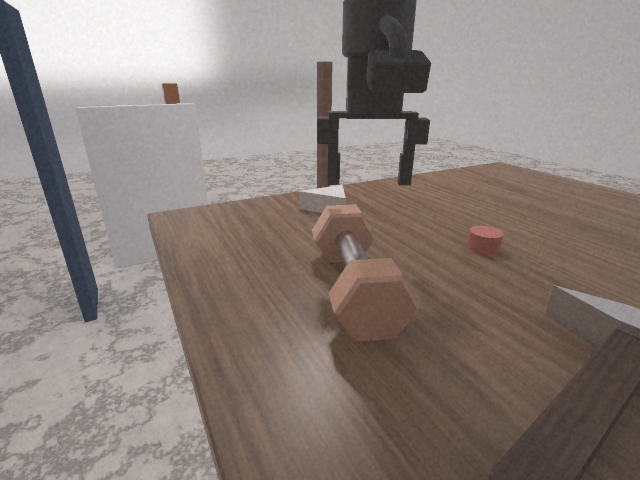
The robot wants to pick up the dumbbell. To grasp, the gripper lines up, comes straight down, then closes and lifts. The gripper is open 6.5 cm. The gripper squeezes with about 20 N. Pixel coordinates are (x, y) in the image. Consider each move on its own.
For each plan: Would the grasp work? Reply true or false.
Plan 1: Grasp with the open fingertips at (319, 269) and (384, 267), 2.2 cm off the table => true
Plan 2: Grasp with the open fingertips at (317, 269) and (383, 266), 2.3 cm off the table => true
